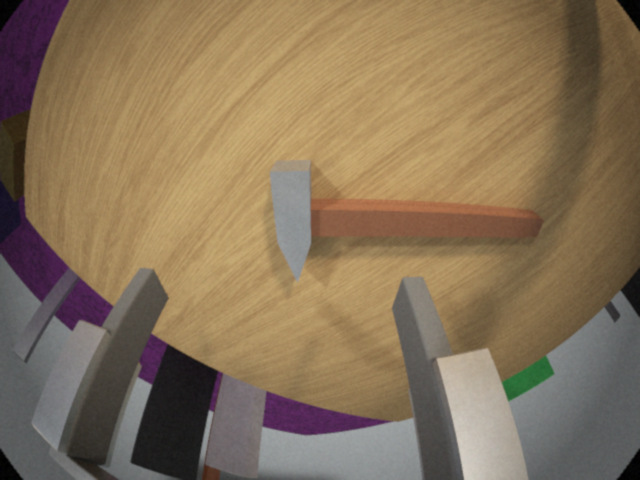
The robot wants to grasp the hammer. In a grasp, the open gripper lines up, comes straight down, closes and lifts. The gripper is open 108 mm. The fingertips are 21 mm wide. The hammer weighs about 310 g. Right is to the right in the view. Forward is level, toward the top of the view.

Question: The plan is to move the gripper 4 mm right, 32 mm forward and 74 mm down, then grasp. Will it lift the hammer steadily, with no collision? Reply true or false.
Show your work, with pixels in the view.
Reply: Open fingertips: (210, 165) and (379, 164)
Their height above the table: 9 mm
Way in: clear.
The fingers overlap it by 14 mm from their tips.
Width at the pads: 22 mm
Once gripped, the pads press on it head-on.
Weight: about 310 g
Center of mass: (318, 215), 36 mm horizontally from the middle of where it's gripped
The pads can hold that.
Answer: true
